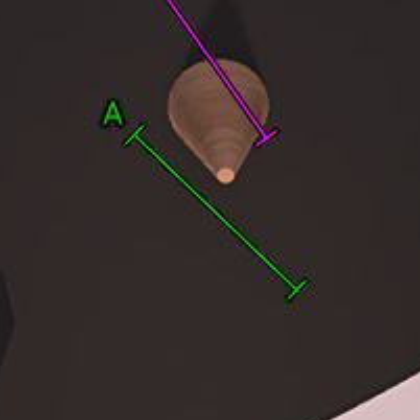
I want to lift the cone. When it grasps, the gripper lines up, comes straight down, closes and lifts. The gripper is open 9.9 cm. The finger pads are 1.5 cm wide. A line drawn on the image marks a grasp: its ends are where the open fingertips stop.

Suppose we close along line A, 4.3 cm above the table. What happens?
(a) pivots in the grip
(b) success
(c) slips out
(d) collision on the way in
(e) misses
e
